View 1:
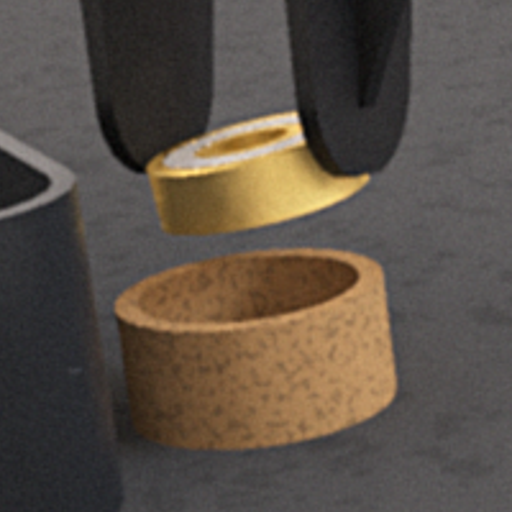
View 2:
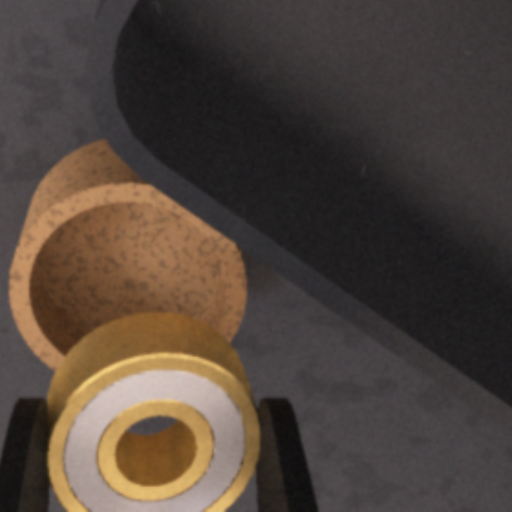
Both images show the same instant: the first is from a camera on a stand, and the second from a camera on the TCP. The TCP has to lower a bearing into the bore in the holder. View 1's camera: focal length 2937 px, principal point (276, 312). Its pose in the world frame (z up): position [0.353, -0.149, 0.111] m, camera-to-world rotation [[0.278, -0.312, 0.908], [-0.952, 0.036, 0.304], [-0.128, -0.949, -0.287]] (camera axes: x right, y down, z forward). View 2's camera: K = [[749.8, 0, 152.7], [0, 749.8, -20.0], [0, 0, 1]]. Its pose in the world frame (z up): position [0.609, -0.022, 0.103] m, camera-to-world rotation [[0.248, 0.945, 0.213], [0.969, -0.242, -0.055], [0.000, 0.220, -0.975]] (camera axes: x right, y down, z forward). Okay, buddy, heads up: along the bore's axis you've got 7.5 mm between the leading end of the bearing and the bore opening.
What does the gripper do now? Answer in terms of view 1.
Tilt the bearing's tail end 7° right and 3° to the near side, pivoting on its leading end. Shift the bearing 0.3 cm left and 1.0 cm to the near side. Then push it straight in.
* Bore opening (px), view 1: (248, 288)
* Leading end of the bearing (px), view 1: (265, 202)
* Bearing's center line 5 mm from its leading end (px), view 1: (255, 162)
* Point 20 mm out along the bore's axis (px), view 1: (225, 124)
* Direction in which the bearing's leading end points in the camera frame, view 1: [0.24, 0.94, 0.24]
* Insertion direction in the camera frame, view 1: [0.13, 0.95, 0.29]
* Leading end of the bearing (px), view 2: (148, 401)
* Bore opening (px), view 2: (127, 292)
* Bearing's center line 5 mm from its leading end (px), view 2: (153, 432)
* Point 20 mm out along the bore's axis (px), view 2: (121, 408)
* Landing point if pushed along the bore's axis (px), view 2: (148, 359)
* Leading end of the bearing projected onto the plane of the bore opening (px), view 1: (273, 261)

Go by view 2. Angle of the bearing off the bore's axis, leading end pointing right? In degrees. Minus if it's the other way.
-7

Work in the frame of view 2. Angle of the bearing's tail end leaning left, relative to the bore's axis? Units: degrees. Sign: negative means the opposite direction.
-7

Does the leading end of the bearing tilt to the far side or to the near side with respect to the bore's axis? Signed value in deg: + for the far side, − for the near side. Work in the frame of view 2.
1
